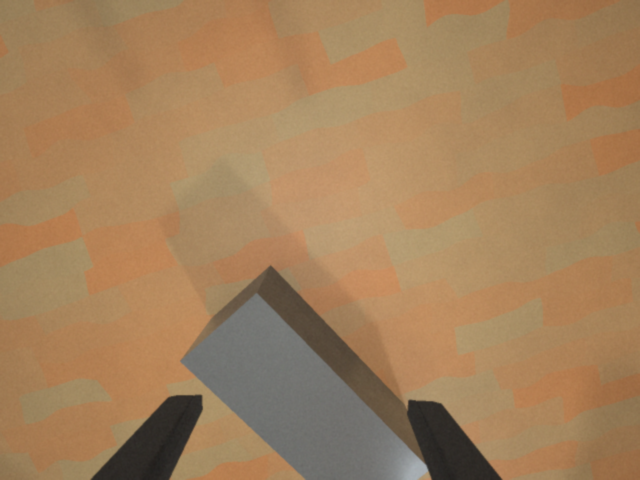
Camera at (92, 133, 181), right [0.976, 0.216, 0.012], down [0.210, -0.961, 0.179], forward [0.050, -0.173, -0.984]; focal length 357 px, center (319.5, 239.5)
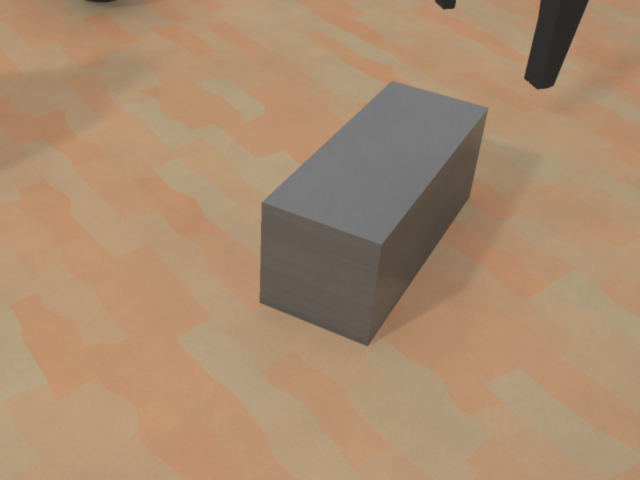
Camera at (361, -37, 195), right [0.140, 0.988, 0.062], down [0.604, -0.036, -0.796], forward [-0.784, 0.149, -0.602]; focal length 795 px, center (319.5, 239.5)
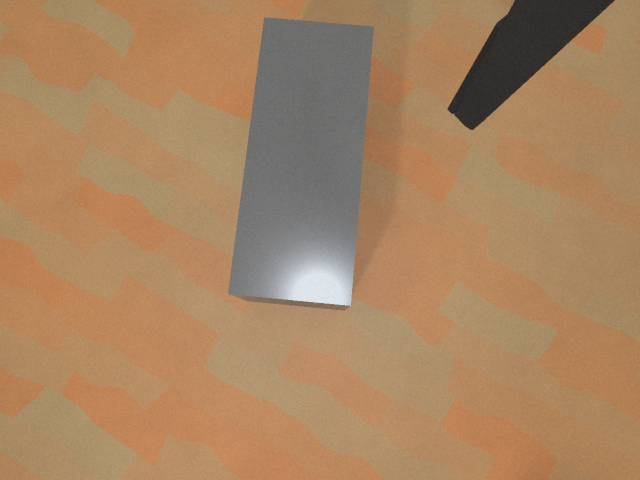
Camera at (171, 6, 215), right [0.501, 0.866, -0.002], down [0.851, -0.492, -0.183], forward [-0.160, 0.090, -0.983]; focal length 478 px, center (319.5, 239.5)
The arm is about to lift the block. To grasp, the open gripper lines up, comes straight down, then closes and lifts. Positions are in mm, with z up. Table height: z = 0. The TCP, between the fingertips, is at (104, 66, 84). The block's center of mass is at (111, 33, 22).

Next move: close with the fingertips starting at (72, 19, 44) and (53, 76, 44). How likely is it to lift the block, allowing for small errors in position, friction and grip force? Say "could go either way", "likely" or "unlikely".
unlikely
